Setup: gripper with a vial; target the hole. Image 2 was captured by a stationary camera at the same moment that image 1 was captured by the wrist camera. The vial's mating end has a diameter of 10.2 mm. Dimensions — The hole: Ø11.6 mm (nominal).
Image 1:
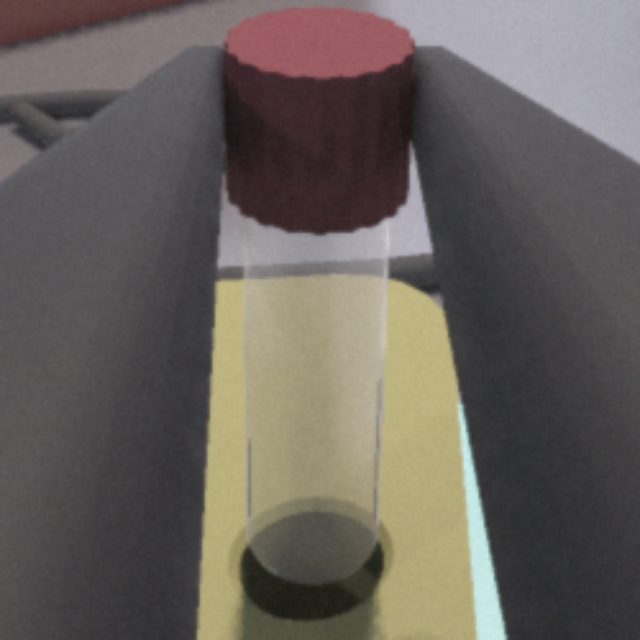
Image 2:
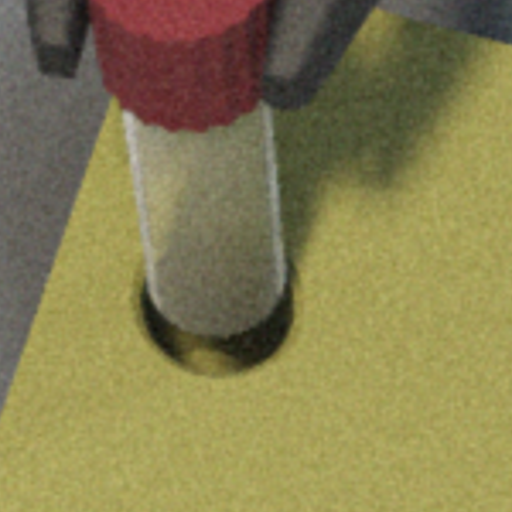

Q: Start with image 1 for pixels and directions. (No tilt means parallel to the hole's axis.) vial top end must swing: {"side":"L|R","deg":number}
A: {"side":"L","deg":7}
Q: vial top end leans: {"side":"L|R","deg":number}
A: {"side":"R","deg":7}
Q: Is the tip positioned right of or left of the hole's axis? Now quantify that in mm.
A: right, 0.3 mm
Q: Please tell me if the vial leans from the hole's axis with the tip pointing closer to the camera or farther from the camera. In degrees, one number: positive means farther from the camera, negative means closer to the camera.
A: -1
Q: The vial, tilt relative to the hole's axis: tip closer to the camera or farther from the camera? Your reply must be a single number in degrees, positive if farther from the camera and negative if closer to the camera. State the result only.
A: -1
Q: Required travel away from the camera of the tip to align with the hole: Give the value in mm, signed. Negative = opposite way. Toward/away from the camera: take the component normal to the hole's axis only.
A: 0.4
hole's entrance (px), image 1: (310, 555)
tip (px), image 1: (311, 540)
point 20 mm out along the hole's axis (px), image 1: (281, 345)
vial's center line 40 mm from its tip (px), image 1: (318, 68)
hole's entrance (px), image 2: (218, 299)
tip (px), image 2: (216, 281)
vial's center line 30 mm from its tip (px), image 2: (191, 60)
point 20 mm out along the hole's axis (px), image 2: (235, 158)
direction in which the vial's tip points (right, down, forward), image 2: [0.10, 0.66, 0.75]
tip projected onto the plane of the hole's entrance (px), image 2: (215, 293)
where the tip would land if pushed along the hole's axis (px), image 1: (314, 559)
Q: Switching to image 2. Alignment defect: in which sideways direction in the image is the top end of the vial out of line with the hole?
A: Left
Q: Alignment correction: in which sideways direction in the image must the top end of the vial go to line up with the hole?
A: Right
